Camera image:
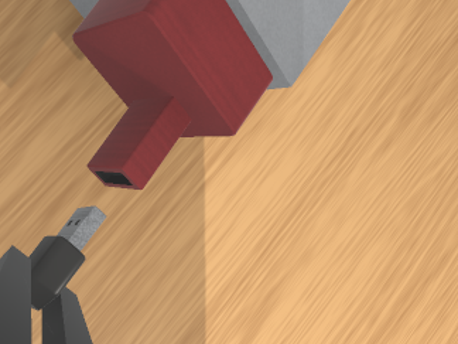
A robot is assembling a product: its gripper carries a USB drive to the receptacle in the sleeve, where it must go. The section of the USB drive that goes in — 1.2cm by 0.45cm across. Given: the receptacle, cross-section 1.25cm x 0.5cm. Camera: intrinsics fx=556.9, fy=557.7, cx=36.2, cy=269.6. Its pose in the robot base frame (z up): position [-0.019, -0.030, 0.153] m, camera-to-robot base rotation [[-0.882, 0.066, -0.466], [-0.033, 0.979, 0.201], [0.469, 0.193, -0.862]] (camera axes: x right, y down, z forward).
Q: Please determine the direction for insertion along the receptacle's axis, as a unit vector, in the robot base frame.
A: [-0.63, -0.78, 0.00]

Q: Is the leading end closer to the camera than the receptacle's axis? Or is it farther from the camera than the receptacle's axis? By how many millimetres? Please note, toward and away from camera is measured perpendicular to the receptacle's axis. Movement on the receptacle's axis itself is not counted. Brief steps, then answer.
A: Leading end at (92, 211), receptacle at (113, 178)
Gap along the axis ≈ 9.0 mm
Pushed straight in, it lands at (110, 185)
Its miss has a component of 7.2 px farther from the camera
Scale that way ≈ 1.28 px/mm
Offset = 7.2 / 1.28 = 5.6 mm
=> farther, 5.6 mm

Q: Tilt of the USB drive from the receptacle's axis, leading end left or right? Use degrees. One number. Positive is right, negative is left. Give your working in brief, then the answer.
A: Leading end at (92, 211)
20 mm back along its center line: (47, 270)
If it were straight, that would be at (49, 271)
The difference has a component of 2.4 px left
At about 3.8 px/mm, that's 2.4 / 3.8 = 0.6 mm
Its tail end leans asin(0.6 / 20) = 2° that way, so its leading end points right
=> 2

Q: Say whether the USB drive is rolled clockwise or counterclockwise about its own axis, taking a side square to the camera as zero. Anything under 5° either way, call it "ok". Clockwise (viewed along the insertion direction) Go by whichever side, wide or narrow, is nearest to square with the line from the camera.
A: clockwise

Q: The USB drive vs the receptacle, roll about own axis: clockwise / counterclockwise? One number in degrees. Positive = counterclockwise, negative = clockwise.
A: 13
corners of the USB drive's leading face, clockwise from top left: (77, 207), (95, 205), (107, 216), (89, 218)
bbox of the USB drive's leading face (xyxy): [77, 205, 107, 218]
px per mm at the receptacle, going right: 3.8
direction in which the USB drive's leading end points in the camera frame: [0.60, -0.78, 0.16]
